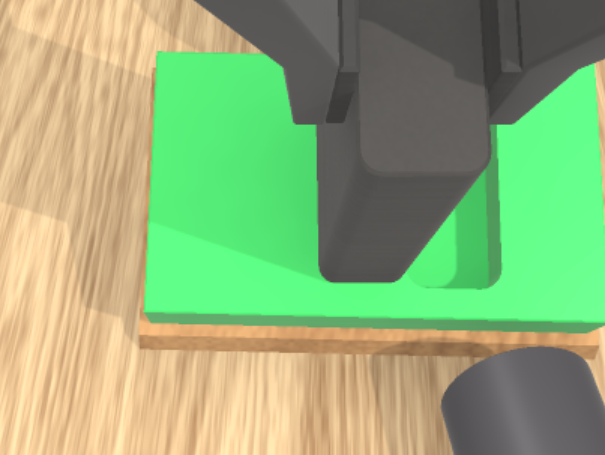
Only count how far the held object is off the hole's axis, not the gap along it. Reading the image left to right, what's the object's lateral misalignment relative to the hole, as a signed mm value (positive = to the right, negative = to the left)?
-16.5 mm
